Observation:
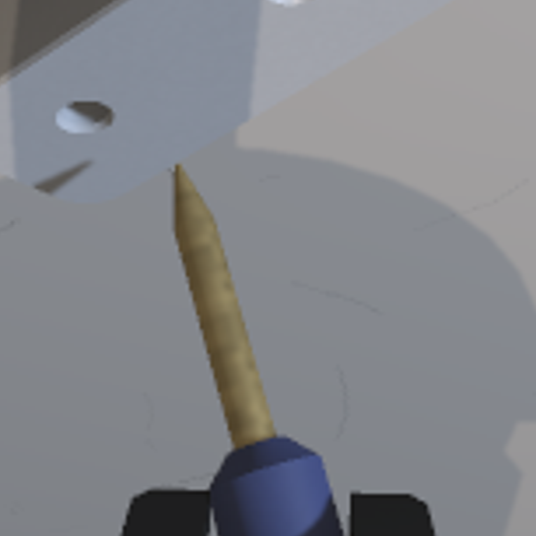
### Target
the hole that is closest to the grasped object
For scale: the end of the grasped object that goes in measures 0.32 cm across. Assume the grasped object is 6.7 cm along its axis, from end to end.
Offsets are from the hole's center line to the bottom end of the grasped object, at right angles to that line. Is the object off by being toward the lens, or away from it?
Away from the lens, 1.8 mm.

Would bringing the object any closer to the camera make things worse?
No

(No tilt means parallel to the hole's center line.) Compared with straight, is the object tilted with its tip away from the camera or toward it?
It's tilted with its tip toward the camera.

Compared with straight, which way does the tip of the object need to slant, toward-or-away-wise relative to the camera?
Away from the camera

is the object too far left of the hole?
no

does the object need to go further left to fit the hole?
yes

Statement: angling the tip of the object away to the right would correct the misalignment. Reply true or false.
true

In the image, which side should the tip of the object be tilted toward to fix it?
Right
